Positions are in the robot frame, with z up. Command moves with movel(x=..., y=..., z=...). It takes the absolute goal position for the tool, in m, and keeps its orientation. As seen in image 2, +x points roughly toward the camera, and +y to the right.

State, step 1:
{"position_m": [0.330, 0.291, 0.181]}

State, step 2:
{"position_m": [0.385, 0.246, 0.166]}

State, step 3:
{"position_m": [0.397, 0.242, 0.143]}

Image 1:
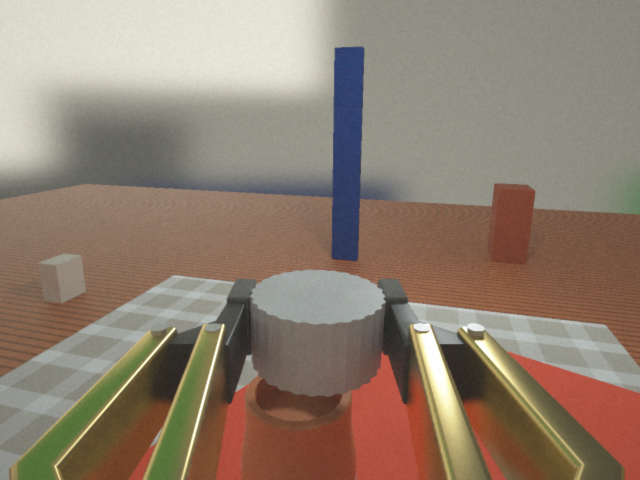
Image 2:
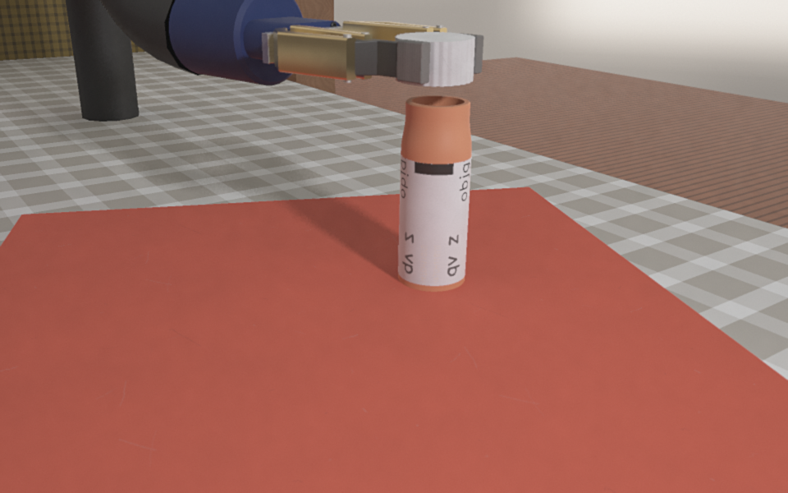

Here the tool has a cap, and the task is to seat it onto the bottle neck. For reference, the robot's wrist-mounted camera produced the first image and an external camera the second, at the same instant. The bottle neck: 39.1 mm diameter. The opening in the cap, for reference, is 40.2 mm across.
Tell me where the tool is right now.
[0.397, 0.242, 0.143]
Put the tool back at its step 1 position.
movel(x=0.330, y=0.291, z=0.181)
